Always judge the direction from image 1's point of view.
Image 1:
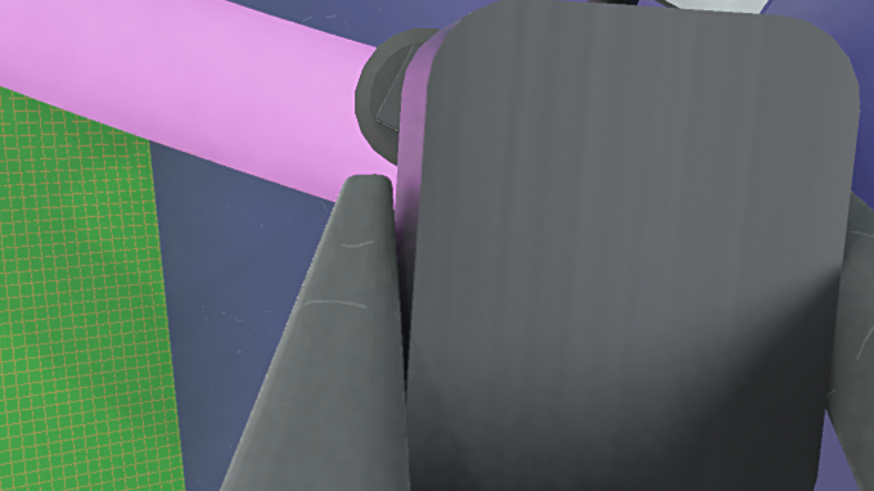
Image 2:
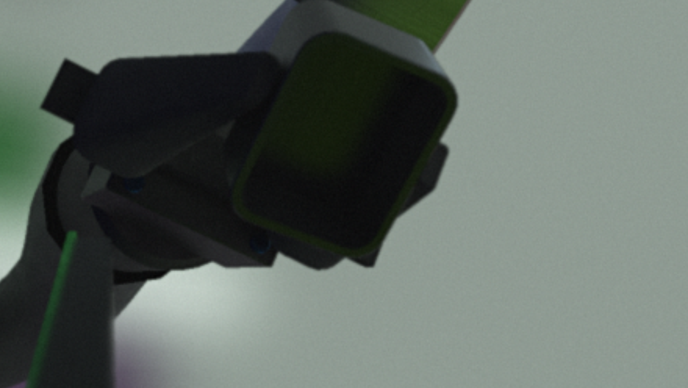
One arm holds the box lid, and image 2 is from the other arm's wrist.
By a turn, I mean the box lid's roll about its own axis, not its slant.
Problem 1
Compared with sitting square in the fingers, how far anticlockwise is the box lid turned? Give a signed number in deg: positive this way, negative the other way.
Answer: -5
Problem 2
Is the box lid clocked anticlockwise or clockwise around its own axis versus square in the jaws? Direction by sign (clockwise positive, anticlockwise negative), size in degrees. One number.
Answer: 5
